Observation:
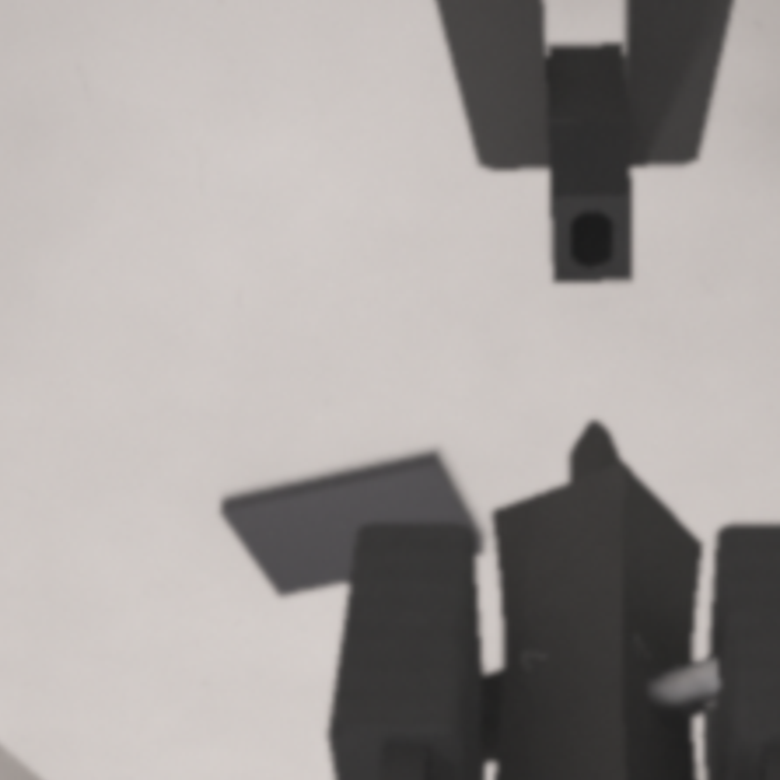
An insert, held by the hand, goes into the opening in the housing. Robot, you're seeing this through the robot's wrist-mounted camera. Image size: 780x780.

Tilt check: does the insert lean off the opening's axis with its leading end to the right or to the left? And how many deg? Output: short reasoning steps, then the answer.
Leading end at (598, 429)
30 mm back along its center line: (598, 756)
If it were straight, that would be at (612, 742)
The difference has a component of 13.8 px to the left
At about 14.07 px/mm, that's 13.8 / 14.07 = 1.0 mm
Its rear end leans asin(1.0 / 30) = 2° that way, so its leading end points to the right
Answer: Right, 2°
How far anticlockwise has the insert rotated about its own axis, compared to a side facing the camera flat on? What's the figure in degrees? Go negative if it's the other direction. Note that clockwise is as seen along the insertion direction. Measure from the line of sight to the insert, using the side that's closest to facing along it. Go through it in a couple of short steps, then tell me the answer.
Across its leading end, its midline runs from (591, 431) to (605, 426)
Square to the camera, that would run from (590, 429) to (606, 429)
So it's rolled about 31° anticlockwise
Answer: +31
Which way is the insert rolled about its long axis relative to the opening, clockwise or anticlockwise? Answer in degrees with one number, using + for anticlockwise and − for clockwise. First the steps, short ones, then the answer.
Across its leading end, its midline runs from (591, 431) to (605, 426)
Matched to the opening, that would run from (590, 429) to (606, 429)
So it's rolled about 31° anticlockwise
Answer: +31
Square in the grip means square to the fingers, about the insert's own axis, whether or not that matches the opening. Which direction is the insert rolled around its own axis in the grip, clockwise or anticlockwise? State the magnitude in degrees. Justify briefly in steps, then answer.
Across its leading end, its midline runs from (591, 431) to (605, 426)
Square in the fingers, that would run from (590, 429) to (606, 429)
So it's rolled about 31° anticlockwise
Answer: Anticlockwise, 31°
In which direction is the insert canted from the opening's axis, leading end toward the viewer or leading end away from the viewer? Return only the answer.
Toward
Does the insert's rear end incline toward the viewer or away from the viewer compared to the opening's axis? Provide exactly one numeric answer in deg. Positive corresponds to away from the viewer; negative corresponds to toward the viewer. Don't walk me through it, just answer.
+3
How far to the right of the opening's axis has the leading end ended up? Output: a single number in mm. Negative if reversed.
-0.1
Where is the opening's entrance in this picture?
(592, 240)
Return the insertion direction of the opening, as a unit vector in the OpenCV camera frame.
[-0.03, -0.71, 0.70]
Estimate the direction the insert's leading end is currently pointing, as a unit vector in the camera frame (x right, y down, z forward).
[0.00, -0.75, 0.66]
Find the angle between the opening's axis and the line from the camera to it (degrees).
41°
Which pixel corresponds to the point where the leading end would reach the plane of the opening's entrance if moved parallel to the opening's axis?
(590, 242)
